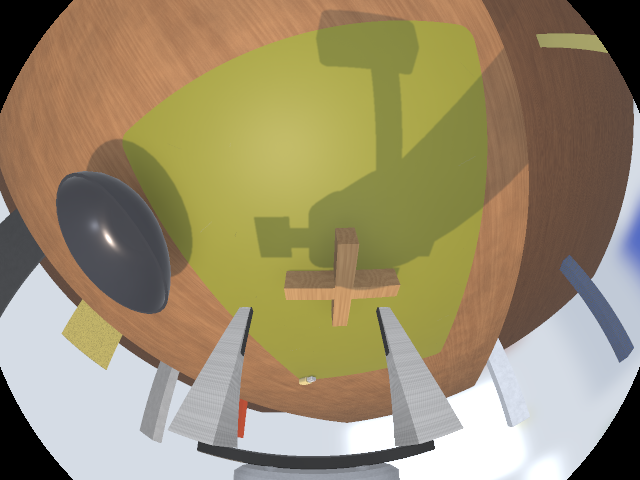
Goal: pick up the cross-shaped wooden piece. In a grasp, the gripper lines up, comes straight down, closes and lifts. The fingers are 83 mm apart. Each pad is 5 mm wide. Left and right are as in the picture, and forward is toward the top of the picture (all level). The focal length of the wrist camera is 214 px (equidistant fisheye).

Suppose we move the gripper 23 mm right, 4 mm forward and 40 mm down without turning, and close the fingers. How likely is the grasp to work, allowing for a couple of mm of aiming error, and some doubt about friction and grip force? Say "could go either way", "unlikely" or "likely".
could go either way

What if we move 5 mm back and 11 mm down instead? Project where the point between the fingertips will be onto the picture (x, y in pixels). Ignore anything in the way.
[314, 302]

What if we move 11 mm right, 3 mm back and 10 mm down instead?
[331, 301]

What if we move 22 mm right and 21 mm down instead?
[345, 286]

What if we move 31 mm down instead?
[314, 277]
